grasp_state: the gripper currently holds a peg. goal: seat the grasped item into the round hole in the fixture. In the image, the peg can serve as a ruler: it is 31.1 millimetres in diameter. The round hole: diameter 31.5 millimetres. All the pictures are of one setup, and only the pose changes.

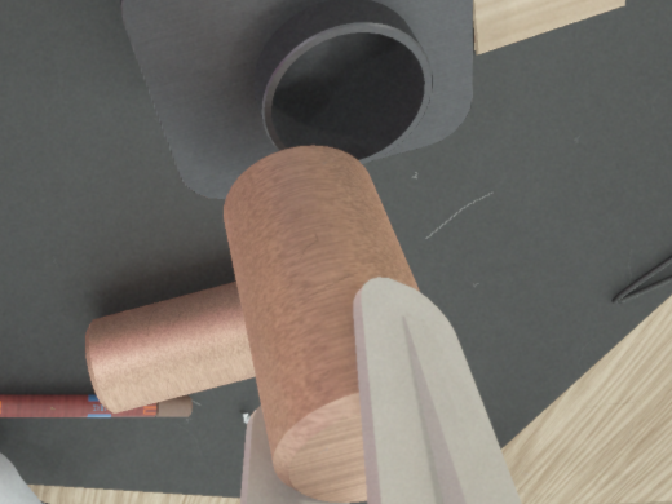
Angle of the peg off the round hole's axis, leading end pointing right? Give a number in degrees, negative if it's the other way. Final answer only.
0.0
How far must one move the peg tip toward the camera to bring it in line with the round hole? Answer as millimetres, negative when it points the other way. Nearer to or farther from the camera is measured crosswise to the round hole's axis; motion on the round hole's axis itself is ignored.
12.3
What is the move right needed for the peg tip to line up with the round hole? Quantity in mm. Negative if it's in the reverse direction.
16.6
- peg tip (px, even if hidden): (296, 200)

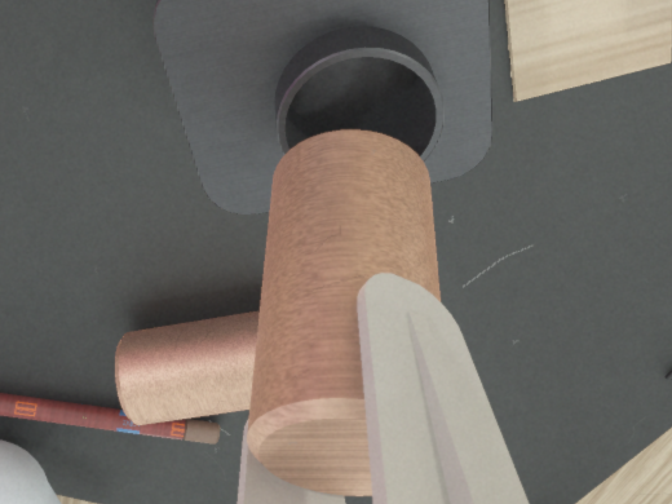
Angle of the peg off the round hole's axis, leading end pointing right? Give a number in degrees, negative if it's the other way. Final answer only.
8.3
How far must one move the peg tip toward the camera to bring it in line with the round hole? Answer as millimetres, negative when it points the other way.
4.8
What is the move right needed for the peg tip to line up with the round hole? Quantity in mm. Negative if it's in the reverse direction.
4.3
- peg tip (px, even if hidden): (350, 180)

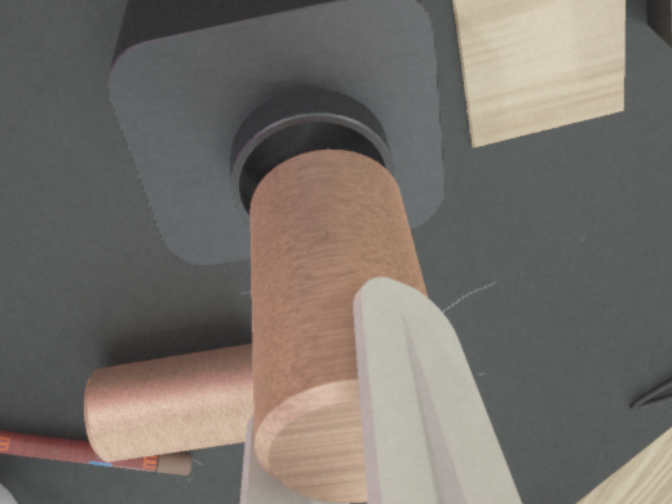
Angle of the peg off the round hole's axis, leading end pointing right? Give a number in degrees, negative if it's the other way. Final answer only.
1.0
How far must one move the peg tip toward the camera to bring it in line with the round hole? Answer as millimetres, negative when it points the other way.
1.4
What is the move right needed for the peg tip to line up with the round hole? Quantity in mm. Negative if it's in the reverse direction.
-1.8
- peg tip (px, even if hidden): (324, 205)

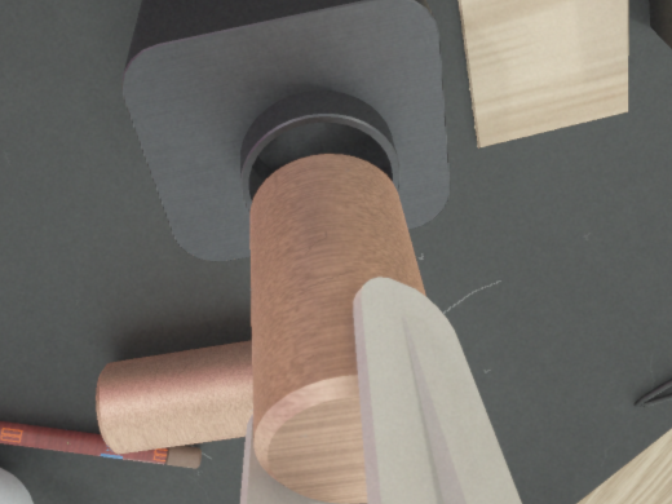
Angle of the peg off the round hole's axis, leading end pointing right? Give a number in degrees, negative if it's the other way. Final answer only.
0.0
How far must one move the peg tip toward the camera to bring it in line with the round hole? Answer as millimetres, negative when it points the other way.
0.0
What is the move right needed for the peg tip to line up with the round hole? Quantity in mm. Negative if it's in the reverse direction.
0.0
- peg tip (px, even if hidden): (324, 210)

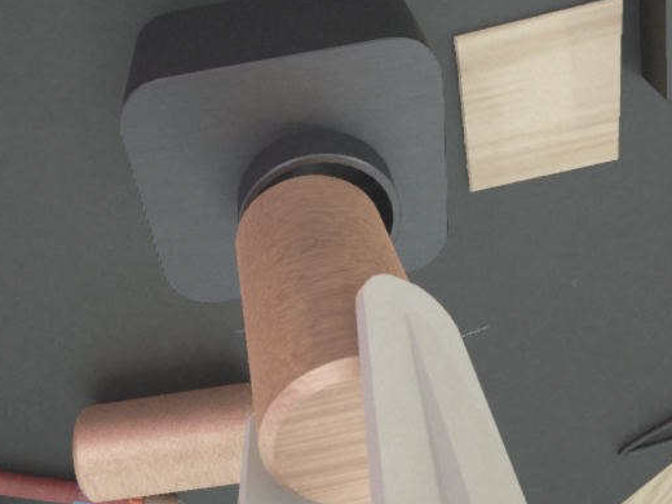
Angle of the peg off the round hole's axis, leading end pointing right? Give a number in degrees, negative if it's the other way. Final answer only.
-3.3
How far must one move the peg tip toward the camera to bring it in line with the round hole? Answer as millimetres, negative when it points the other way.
1.1
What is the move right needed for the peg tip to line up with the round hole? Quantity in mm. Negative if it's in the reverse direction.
2.9
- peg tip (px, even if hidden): (307, 235)

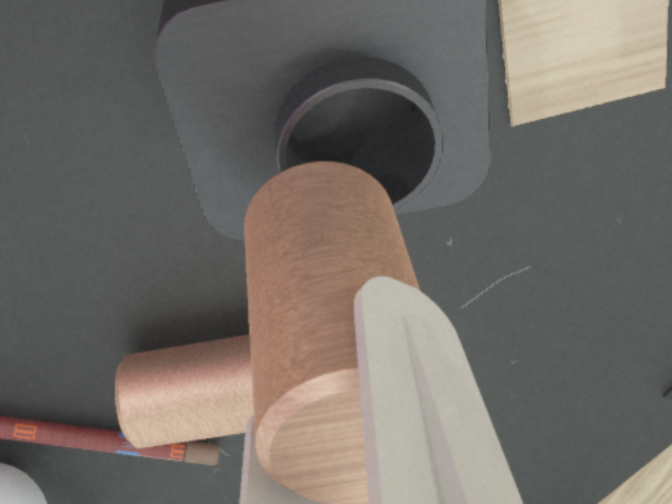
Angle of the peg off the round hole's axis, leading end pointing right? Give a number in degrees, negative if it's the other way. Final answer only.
-1.5
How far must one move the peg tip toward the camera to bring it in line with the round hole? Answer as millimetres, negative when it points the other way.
8.6
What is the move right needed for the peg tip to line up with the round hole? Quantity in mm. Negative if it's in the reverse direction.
11.3
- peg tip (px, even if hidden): (317, 219)

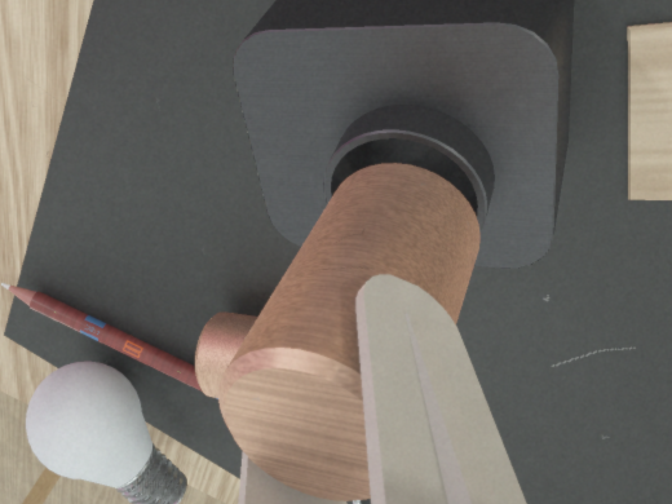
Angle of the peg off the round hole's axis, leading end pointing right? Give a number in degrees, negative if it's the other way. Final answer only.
2.4
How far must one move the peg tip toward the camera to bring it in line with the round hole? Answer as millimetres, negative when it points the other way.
0.1
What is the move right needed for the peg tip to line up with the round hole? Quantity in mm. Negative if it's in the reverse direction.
-2.2
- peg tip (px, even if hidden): (403, 224)

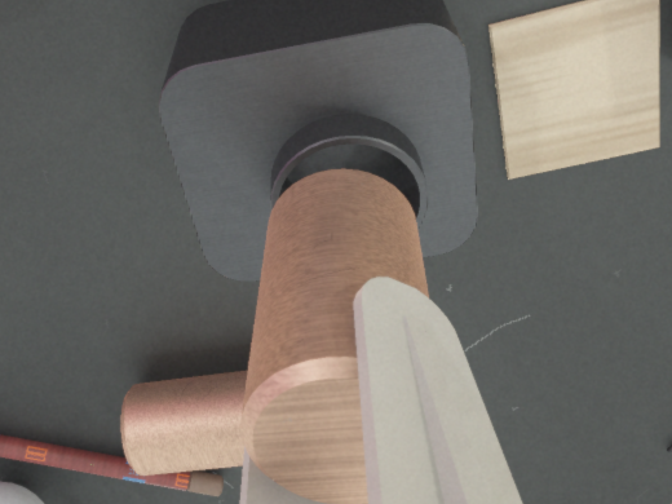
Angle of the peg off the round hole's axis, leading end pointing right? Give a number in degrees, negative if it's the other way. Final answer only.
2.5
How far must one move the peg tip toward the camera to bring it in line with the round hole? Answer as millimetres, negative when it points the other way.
-0.9
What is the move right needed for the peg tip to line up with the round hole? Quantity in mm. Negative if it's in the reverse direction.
2.1
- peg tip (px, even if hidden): (341, 228)
